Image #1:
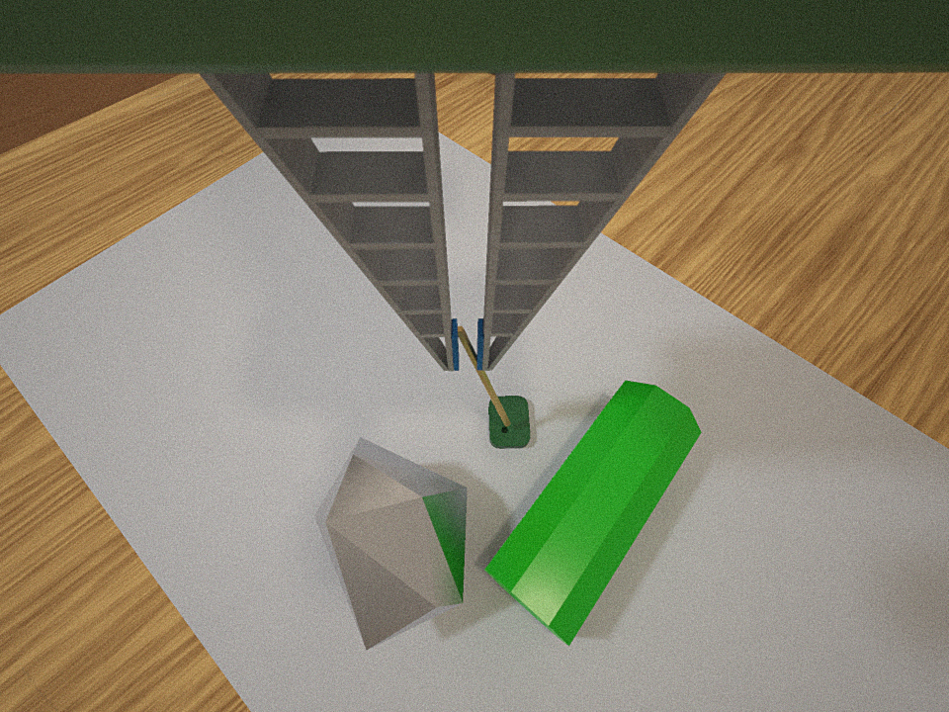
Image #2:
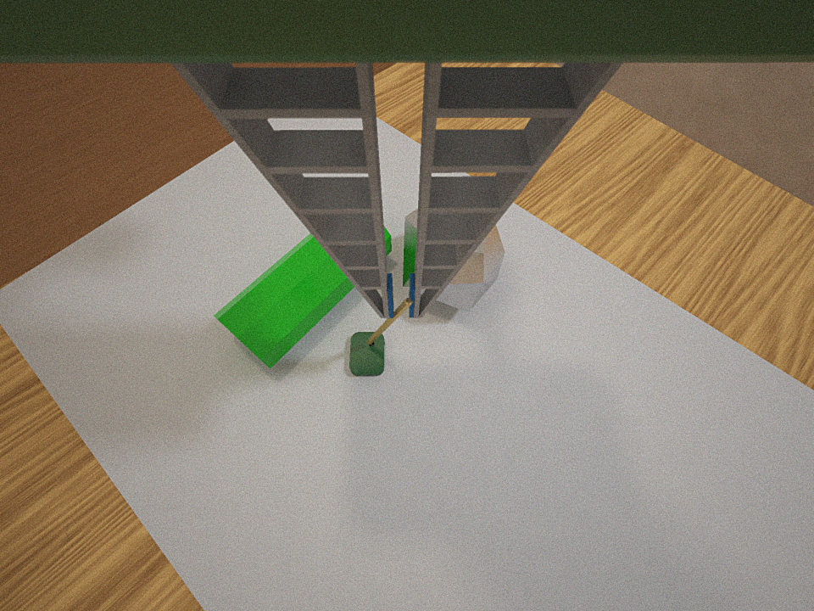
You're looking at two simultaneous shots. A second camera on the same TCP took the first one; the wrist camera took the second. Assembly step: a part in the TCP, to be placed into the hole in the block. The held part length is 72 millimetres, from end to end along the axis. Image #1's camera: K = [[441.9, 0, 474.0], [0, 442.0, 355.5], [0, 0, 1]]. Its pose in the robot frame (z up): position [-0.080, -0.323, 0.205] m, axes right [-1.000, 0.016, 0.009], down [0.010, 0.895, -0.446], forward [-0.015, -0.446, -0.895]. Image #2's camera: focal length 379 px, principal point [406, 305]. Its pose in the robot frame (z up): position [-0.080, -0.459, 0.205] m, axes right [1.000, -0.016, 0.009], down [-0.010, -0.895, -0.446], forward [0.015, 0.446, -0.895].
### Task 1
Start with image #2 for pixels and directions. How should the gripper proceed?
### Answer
Swing the part's upper end 14° to the left and 12° away from the viewer, pivoting on its bottom. Move the part 1.1 mm to the right and 0.8 mm away from the viewer. Then push it straight in.
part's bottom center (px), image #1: [507, 423]
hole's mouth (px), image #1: [504, 429]
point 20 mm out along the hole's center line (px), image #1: [508, 416]
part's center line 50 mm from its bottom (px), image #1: [477, 365]
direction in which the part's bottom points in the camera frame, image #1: [0.28, 0.55, 0.79]
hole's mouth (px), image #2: [371, 344]
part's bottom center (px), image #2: [369, 342]
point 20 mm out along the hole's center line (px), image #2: [368, 330]
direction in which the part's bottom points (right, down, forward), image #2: [-0.29, 0.30, 0.91]
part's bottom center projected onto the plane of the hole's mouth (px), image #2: [370, 345]
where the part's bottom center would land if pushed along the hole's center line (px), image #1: [506, 427]

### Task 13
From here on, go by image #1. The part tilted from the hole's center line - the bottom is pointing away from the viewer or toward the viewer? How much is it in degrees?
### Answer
toward, 4°

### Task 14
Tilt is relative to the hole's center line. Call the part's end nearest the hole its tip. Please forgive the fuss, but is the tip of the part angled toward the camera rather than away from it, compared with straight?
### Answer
Yes

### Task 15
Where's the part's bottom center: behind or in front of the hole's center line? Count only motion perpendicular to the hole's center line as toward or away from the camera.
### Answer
behind

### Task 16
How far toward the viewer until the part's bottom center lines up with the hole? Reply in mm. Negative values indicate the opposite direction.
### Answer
1.3
